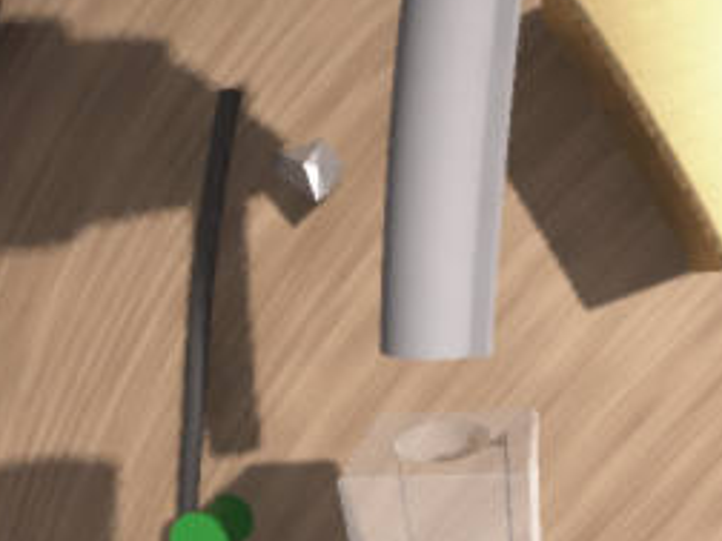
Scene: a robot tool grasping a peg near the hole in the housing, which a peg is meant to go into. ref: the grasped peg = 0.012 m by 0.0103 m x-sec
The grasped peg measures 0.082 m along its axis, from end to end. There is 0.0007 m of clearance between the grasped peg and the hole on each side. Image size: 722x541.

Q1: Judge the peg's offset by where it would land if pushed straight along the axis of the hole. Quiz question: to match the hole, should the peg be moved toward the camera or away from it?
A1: Away from it
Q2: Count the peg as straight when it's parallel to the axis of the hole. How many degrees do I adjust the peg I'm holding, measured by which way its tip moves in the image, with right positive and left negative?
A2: 7°
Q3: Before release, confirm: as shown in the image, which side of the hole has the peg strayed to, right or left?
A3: Left
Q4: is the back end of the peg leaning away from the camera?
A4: yes
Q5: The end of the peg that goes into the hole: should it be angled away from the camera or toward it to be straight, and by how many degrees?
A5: Away from the camera, 7°
